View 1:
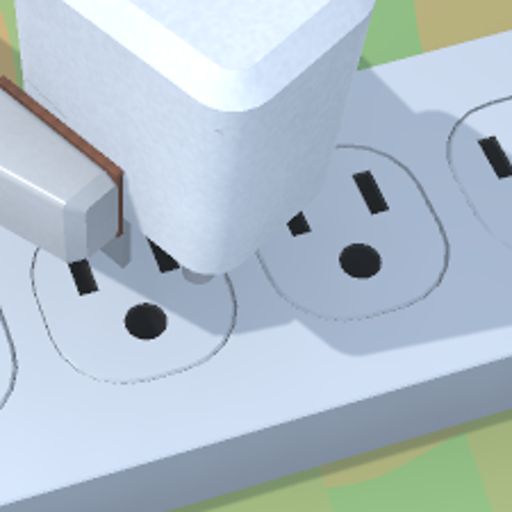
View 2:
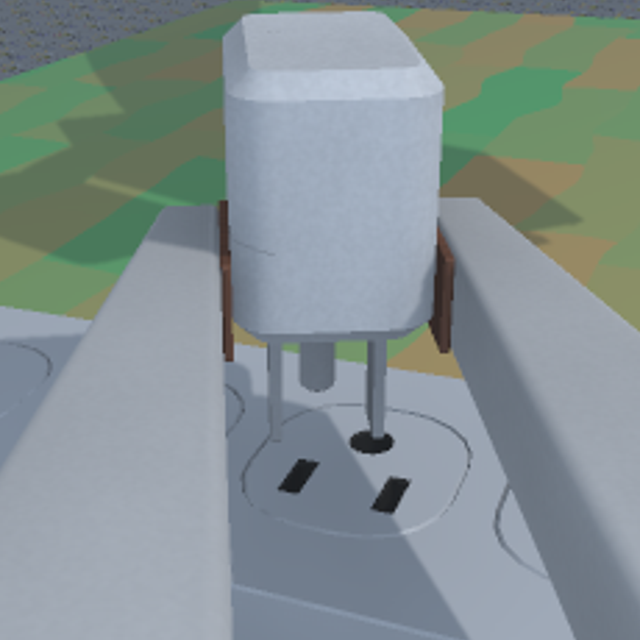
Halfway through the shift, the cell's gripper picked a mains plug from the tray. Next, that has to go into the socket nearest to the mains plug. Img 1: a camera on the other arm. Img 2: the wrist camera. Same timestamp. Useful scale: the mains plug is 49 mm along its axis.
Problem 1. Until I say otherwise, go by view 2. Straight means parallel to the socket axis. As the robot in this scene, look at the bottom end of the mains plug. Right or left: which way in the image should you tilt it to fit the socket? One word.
right

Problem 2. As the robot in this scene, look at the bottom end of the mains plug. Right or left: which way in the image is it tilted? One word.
left

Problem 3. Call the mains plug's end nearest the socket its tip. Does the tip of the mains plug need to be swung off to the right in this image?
Yes.

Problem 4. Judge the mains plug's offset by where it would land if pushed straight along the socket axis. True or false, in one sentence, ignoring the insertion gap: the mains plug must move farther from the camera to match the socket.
False, it must not move farther from the camera.

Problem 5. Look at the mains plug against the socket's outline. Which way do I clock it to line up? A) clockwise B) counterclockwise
A

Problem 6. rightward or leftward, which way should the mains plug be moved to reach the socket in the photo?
rightward

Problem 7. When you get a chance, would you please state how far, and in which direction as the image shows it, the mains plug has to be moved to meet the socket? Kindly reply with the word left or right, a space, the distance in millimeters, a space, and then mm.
right 4.6 mm

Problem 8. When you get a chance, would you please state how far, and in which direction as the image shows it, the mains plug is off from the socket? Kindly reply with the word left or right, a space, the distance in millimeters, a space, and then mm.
left 4.6 mm
